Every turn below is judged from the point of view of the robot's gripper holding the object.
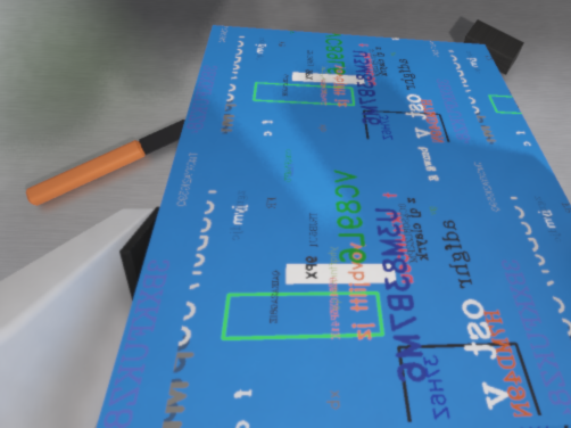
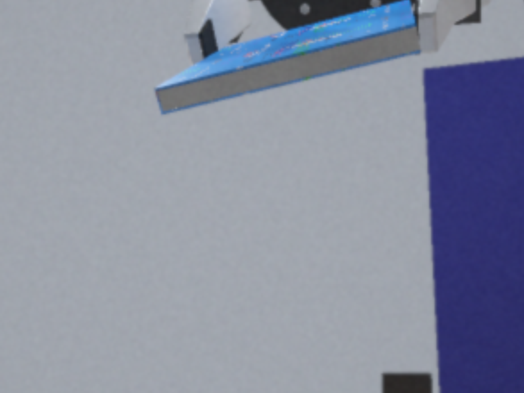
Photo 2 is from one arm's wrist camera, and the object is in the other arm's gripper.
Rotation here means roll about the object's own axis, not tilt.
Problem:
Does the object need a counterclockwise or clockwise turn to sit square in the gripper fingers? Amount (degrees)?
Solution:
9 deg counterclockwise
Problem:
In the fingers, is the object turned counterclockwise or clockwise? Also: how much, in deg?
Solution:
9 deg clockwise
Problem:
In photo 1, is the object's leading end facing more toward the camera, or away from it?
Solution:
away
